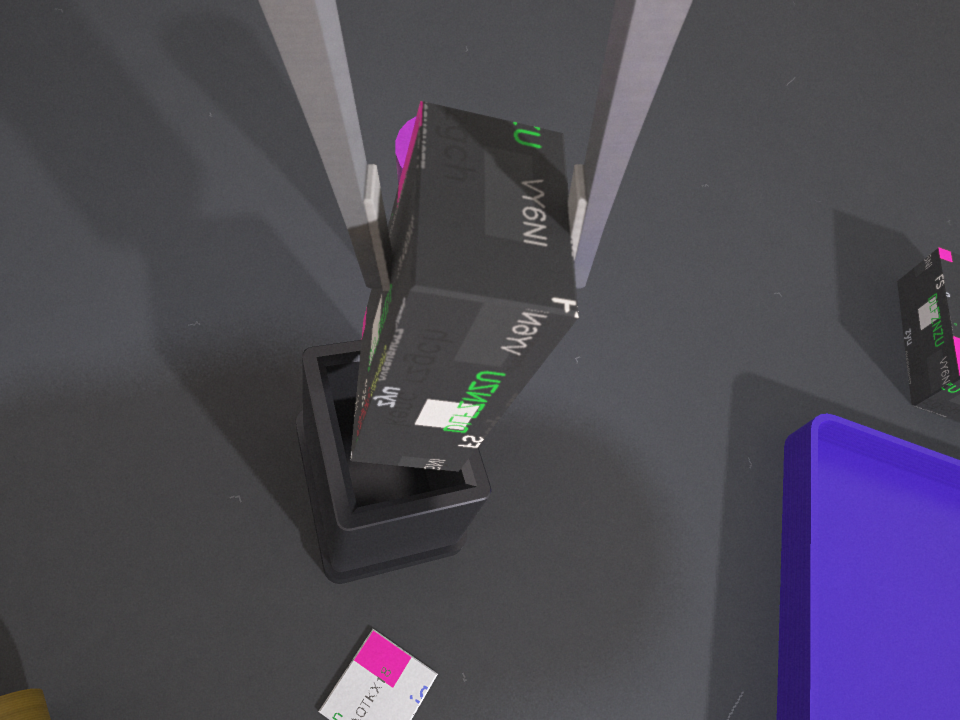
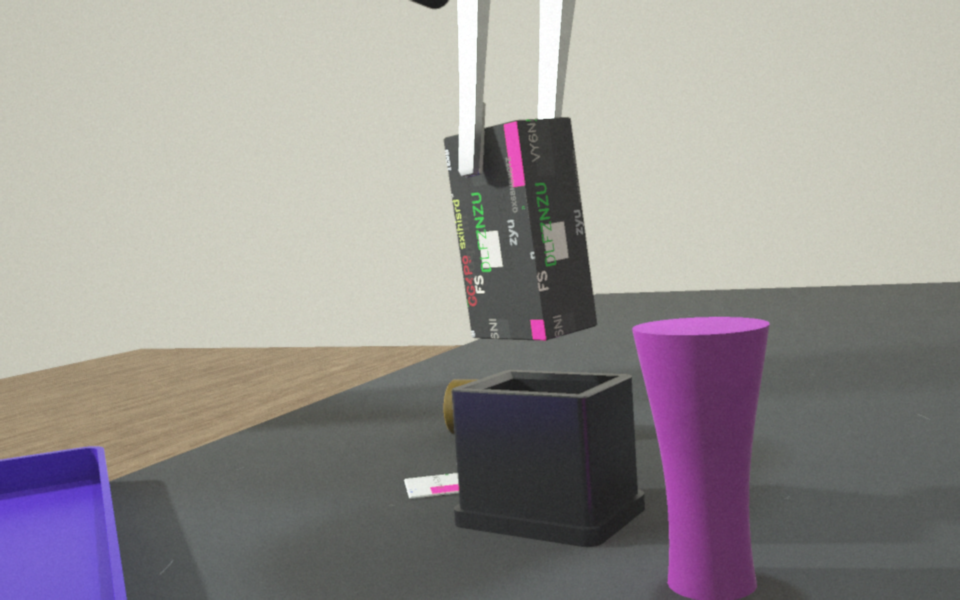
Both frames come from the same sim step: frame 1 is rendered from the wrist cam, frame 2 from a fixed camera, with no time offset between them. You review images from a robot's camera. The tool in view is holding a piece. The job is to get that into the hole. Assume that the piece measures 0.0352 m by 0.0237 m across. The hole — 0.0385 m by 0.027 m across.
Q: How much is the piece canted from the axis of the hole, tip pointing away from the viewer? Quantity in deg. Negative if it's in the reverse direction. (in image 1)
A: 1.3
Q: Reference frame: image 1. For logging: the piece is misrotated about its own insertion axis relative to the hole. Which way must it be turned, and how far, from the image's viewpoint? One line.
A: counterclockwise 16.6 degrees
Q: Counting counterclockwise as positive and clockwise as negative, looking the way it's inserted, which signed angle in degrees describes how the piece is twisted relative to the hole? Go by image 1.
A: -16.6°
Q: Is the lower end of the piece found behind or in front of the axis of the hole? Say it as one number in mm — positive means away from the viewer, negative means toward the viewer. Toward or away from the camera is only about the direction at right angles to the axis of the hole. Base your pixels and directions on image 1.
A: -1
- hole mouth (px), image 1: (394, 420)
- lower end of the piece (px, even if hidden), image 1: (408, 394)
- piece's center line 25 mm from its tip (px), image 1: (432, 341)
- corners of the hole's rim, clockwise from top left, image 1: (325, 362), (426, 347), (467, 480), (357, 504)
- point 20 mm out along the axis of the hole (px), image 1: (404, 382)
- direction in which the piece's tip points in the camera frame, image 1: [-0.27, 0.45, 0.85]
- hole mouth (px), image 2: (541, 382)
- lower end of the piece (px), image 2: (533, 332)
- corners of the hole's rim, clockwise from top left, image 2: (470, 387), (512, 372), (612, 376), (576, 392)
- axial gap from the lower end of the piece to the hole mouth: 17 mm
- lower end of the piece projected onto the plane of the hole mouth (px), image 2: (536, 382)
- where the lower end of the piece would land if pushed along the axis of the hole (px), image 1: (400, 424)
